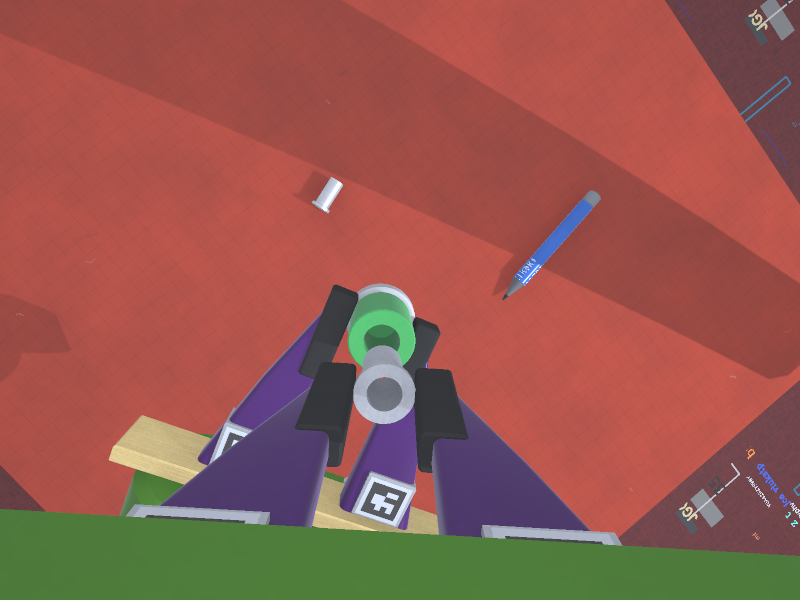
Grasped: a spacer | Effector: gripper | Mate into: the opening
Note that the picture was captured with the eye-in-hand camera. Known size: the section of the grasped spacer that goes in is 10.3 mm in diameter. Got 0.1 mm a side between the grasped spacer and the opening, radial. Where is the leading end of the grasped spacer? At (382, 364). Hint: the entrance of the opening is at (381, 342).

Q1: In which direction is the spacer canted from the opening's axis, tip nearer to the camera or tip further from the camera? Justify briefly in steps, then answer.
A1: If it were straight, the spacer would be seen about 24° from end-on
It's seen about 17° from end-on
Its back end leans 24 - 17 = 7° nearer to the camera, so its tip points further from the camera
Final answer: further

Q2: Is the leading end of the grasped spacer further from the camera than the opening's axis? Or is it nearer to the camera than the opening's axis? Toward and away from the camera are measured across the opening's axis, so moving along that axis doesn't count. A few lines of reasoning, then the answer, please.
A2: Tip at (382, 364), opening at (381, 342)
Gap along the axis ≈ 10.1 mm
Pushed straight in, it lands at (381, 349)
Its miss has a component of 7.6 px further from the camera
Scale that way ≈ 3.27 px/mm
Offset = 7.6 / 3.27 = 2.3 mm
Final answer: further

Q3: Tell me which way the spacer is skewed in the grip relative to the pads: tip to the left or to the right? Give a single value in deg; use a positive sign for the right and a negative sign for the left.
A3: -3
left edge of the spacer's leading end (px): (362, 365)
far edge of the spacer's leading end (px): (383, 382)
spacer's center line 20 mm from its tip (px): (384, 390)
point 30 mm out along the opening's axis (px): (384, 390)
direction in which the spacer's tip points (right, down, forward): [-0.05, -0.16, 0.98]
